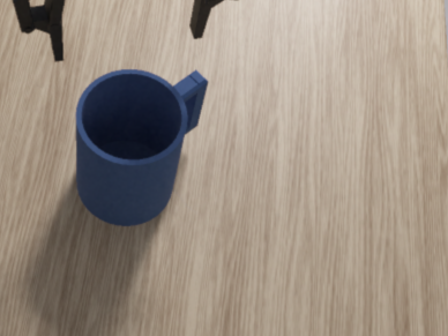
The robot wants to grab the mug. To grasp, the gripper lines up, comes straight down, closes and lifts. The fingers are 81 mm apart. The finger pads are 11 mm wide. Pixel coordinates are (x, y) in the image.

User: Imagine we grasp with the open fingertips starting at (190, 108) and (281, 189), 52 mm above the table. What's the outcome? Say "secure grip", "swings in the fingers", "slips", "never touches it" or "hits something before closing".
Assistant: hits something before closing
